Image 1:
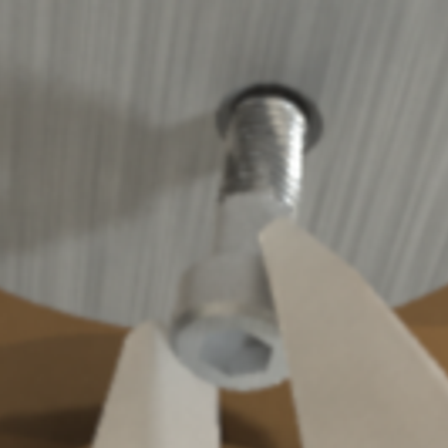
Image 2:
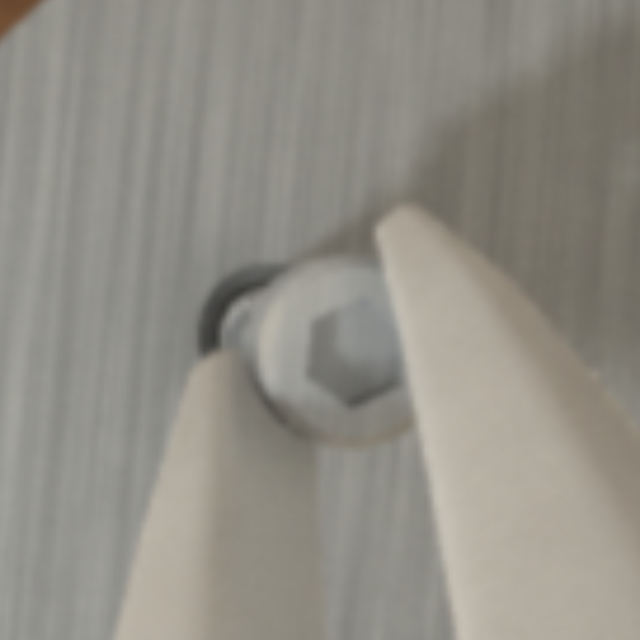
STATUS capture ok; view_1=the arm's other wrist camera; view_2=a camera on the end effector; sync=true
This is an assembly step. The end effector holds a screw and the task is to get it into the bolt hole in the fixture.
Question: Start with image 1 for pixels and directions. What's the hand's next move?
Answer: It's lined up and straight, so push it straight in.
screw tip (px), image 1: (268, 123)
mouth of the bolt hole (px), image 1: (269, 123)
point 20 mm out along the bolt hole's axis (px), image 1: (248, 267)
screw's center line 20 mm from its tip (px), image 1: (248, 267)
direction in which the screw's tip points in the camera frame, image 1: [0.15, -0.72, 0.67]
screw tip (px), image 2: (269, 336)
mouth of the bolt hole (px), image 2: (268, 335)
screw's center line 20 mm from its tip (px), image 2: (323, 346)
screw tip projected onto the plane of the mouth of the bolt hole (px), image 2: (269, 336)
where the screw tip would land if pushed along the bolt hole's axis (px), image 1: (268, 122)
